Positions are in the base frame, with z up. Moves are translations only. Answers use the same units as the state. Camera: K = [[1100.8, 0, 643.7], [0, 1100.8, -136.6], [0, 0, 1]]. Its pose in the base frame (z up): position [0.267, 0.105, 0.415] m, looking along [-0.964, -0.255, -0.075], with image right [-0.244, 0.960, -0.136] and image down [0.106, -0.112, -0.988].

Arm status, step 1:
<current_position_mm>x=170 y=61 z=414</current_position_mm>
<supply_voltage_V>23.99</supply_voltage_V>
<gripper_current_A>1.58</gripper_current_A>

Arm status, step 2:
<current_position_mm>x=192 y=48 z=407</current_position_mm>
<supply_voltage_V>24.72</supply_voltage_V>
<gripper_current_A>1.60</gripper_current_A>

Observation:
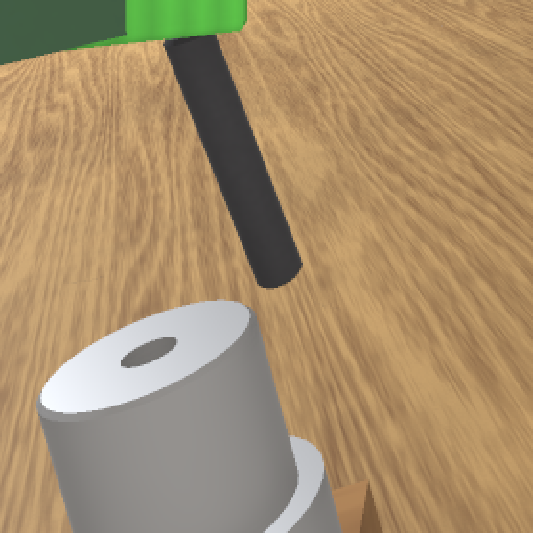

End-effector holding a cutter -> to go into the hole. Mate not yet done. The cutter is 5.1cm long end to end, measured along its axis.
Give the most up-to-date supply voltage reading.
24.72 V
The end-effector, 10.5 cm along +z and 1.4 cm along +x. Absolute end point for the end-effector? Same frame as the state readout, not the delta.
x=206 y=48 z=512
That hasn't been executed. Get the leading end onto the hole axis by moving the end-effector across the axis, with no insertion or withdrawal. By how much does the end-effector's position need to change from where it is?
x=10 y=-6 z=-1
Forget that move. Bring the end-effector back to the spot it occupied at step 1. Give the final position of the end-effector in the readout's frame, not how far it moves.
x=170 y=61 z=414
